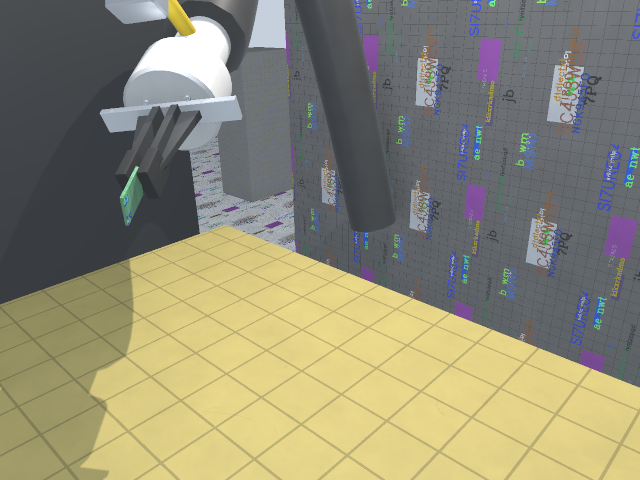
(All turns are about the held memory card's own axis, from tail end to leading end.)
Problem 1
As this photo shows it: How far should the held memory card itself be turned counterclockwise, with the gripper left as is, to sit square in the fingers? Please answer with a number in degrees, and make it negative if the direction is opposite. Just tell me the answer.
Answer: 16

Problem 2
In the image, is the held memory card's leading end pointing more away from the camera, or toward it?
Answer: Toward

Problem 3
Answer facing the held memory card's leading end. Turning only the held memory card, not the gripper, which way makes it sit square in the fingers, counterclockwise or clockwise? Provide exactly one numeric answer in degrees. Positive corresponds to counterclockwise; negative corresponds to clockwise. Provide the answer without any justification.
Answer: 16
